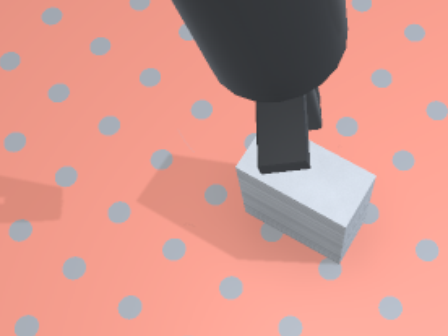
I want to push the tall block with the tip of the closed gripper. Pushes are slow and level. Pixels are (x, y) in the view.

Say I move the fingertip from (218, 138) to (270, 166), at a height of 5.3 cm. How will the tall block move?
It slides along with almost no turn.
